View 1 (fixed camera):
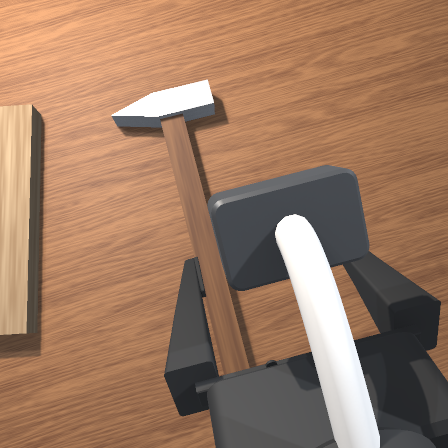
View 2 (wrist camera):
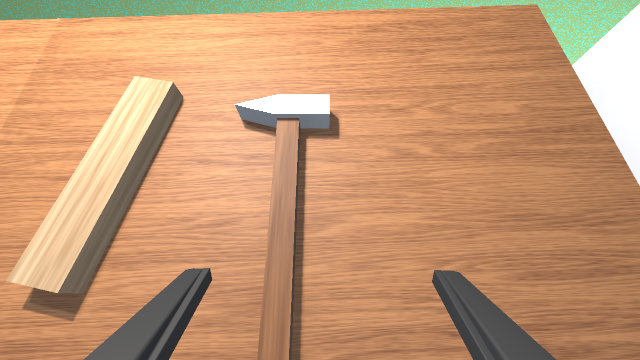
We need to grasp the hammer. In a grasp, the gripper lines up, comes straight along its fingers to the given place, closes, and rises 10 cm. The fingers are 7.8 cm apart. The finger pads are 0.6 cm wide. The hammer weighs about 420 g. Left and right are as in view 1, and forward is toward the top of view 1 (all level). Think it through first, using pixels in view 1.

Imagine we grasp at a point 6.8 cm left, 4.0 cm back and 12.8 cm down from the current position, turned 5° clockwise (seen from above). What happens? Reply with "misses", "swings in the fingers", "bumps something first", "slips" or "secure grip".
Open fingertips: [128, 321] and [216, 305]
Their height above the table: 1.0 cm
Way in: a finger hits the hammer at [219, 318].
Answer: bumps something first
